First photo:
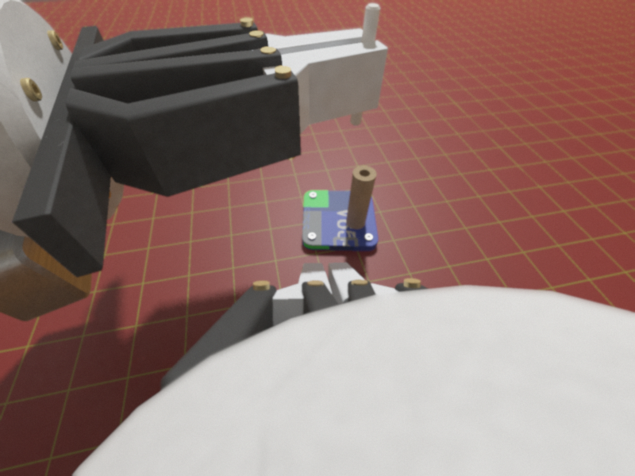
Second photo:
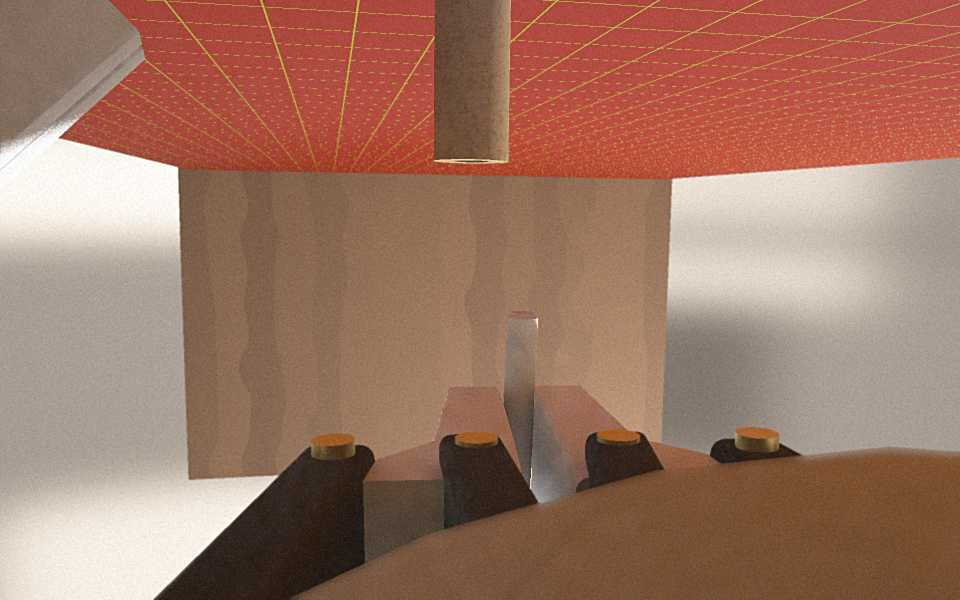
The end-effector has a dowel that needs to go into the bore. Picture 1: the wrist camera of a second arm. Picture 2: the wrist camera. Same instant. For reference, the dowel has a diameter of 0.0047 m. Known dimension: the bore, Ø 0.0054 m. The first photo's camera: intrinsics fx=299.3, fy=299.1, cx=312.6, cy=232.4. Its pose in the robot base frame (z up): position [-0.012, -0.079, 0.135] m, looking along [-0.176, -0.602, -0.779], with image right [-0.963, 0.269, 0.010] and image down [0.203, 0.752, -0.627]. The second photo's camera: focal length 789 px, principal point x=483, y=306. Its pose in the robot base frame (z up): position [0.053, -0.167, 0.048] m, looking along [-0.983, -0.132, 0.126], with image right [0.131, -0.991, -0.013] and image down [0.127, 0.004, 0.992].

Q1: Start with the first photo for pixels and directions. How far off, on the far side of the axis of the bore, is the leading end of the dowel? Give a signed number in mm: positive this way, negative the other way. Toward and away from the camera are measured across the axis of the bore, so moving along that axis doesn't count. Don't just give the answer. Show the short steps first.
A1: The first photo: leading end at x=355, y=123, bore at x=364, y=173
The second photo: leading end at x=522, y=312, bore at x=471, y=161
Let g be the gap along the axis, d the offset away from the first photo's camera, and s the offset to the right in the first photo
s ≈ -7.7 mm
In the first photo it looks 20.3 mm out along the axis: 0.78 g + 0.63 d + 0.02 s = 20.3
In the second photo it looks 8.1 mm across the axis (right is positive): 0.84 d - 0.55 s = 8.1
Solving: g = 22.5 mm, d = 4.6 mm
Answer: 4.6

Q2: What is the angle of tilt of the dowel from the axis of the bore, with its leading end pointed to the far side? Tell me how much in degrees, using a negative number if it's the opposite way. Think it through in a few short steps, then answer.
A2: Leading end at x=355, y=123
30 mm back along its center line: x=366, y=48
If it were straight, that would be at x=365, y=47
The difference has a component of 0.5 px to the near side
At about 1.09 px/mm, that's 0.5 / 1.09 = 0.5 mm
Its back end leans asin(0.5 / 30) = 1° that way, so its leading end points to the far side
Answer: 1

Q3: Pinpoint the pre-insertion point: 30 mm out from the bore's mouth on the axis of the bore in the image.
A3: x=375, y=115

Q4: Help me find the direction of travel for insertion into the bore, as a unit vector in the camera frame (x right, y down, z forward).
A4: [-0.01, 0.63, 0.78]

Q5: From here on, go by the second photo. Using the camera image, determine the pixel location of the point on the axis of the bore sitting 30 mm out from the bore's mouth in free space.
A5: x=468, y=355

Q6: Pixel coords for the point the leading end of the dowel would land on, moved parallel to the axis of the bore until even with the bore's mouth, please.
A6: x=525, y=160

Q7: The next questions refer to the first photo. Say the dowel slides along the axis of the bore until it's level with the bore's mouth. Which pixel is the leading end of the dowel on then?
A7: x=349, y=165

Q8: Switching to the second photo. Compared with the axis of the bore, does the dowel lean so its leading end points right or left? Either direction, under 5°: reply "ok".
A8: ok

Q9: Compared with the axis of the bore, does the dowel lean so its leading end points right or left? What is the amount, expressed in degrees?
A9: right, 1°

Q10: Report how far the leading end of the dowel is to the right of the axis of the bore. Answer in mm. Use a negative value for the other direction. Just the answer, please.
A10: 8.2

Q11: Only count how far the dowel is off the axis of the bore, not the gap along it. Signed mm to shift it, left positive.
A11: 8.2 mm
